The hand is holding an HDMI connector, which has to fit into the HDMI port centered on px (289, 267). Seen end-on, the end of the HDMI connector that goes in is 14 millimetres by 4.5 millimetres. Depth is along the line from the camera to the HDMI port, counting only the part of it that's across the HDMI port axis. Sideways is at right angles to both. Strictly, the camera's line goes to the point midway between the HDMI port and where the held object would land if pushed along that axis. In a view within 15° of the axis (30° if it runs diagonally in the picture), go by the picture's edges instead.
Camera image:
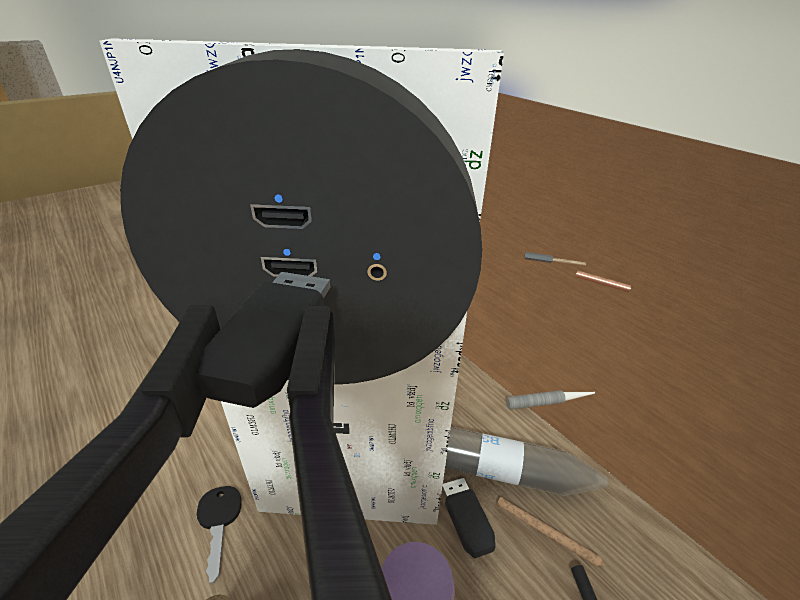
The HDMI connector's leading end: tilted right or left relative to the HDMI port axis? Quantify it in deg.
right, 8°

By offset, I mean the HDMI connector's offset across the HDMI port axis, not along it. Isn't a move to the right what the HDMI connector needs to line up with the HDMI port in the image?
No

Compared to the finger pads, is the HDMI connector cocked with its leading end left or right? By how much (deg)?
right, 15°

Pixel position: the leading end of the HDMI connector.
(306, 281)

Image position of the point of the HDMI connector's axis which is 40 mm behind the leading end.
(231, 385)

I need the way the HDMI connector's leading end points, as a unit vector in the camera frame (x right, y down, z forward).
[0.22, -0.58, 0.78]

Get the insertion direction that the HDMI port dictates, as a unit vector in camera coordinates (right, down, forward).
[0.06, -0.60, 0.80]

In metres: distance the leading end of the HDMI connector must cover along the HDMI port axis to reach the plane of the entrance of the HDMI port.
0.0068 m

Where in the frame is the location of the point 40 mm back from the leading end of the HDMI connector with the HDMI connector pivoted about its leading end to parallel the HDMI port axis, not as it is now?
(260, 389)

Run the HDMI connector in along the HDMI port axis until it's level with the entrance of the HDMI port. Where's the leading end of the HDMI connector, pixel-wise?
(311, 268)
